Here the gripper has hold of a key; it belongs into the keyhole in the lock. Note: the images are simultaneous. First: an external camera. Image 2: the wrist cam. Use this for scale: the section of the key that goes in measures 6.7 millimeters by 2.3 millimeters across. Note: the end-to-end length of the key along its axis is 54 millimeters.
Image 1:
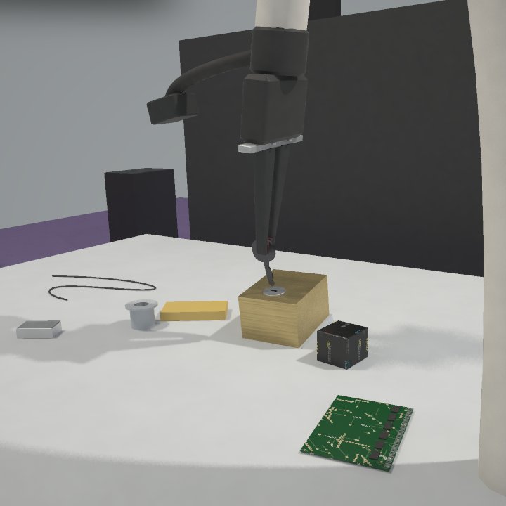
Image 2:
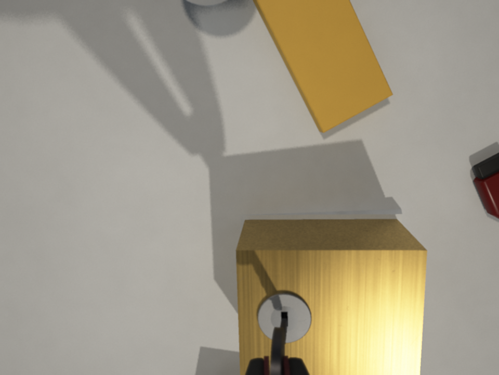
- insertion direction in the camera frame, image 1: [0.09, 0.94, 0.32]
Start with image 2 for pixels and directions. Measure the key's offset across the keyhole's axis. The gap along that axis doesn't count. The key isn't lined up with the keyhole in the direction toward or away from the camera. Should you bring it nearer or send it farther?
Farther
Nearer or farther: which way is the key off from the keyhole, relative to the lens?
Nearer
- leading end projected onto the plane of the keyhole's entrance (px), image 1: [273, 290]
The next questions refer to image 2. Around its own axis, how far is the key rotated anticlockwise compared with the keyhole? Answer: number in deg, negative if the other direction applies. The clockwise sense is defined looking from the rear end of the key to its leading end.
0
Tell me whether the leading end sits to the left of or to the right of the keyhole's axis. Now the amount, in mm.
0.0 mm
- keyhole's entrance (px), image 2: [284, 319]
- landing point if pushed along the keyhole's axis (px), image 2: [284, 316]
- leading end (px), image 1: [272, 285]
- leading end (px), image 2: [284, 323]
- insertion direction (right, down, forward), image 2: [0.07, -0.20, 0.98]
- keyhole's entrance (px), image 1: [274, 290]
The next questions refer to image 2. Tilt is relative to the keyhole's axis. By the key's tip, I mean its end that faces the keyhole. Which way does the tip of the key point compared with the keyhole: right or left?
Right
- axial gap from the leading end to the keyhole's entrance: 5.8 mm
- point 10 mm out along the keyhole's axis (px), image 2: [284, 330]
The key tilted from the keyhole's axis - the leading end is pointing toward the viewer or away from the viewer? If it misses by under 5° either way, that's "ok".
away
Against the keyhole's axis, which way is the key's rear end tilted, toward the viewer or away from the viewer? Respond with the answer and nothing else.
toward
